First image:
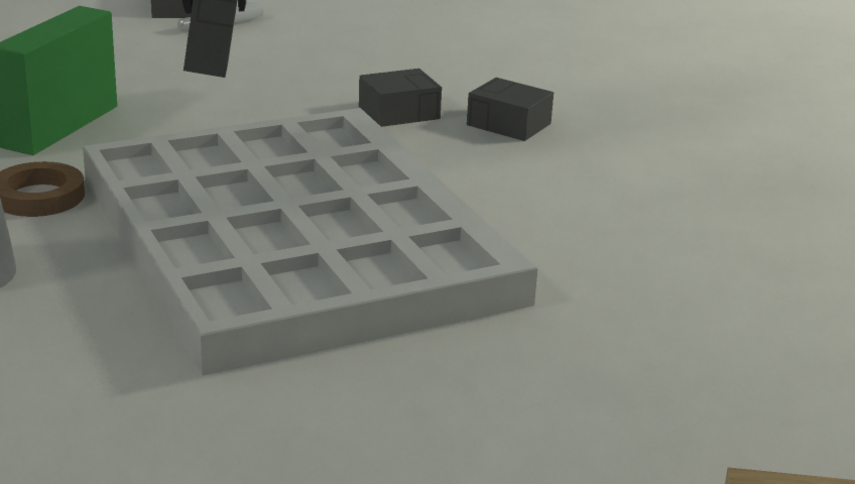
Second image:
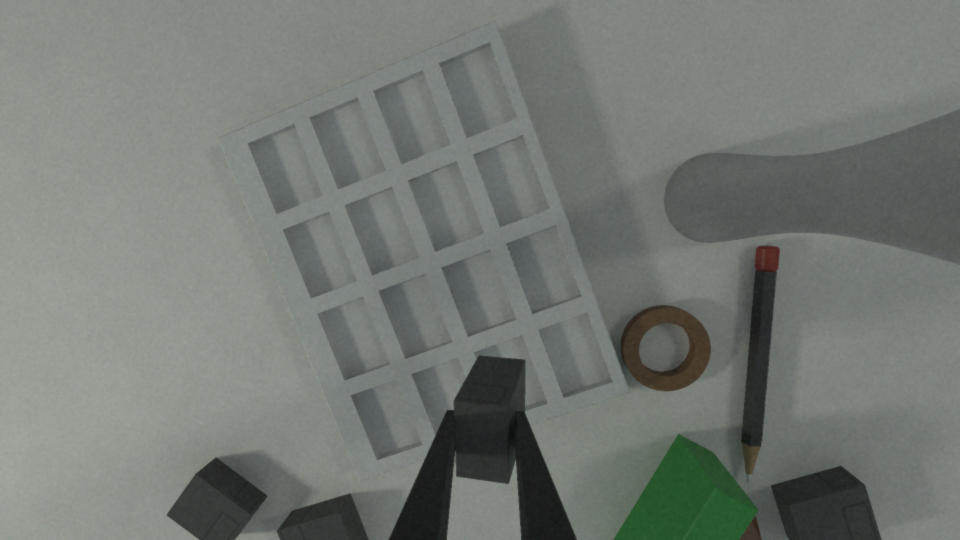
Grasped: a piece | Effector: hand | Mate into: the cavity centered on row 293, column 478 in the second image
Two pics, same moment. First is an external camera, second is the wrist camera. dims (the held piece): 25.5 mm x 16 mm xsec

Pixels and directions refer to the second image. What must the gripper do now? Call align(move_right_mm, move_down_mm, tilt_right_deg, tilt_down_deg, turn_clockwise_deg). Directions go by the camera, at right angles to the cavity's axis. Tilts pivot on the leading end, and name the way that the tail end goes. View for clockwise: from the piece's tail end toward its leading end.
align(-11.1, -27.3, 9, -9, -21)

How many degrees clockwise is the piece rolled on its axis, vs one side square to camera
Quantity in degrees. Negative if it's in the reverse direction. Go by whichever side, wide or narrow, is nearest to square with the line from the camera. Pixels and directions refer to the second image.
-19.6
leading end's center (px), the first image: (206, 67)
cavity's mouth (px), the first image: (234, 188)
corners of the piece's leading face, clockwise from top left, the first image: (187, 58), (227, 65), (225, 78), (183, 70)
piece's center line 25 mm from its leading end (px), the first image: (215, 4)
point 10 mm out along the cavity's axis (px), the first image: (233, 165)
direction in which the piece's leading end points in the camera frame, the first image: [-0.19, 0.94, 0.29]
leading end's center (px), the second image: (502, 391)
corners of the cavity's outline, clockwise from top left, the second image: (441, 267), (490, 249), (516, 319), (467, 336)
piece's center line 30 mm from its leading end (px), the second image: (482, 441)
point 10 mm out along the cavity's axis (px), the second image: (476, 297)
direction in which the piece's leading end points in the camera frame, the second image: [0.23, -0.27, 0.93]
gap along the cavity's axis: 39 mm
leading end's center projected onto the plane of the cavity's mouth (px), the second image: (505, 358)
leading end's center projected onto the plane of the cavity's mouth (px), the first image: (208, 159)
